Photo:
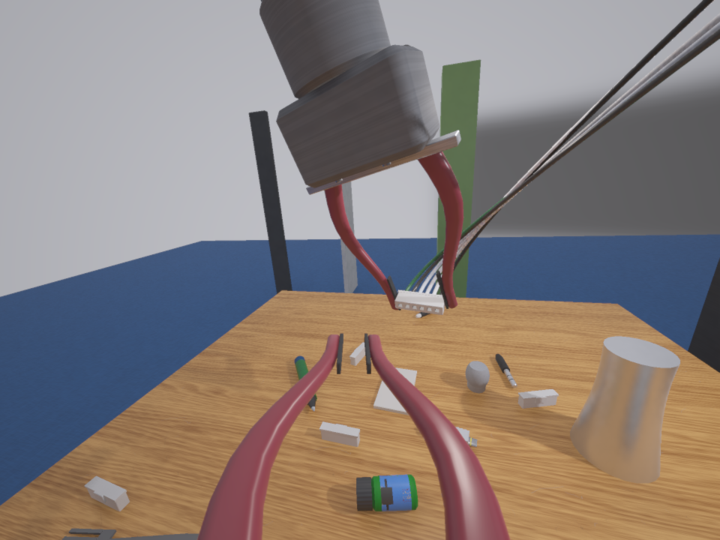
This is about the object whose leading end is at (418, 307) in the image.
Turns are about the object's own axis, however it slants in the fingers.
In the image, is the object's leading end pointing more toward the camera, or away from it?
Toward
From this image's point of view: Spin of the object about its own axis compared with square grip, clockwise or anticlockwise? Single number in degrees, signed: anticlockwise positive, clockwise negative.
-13.2
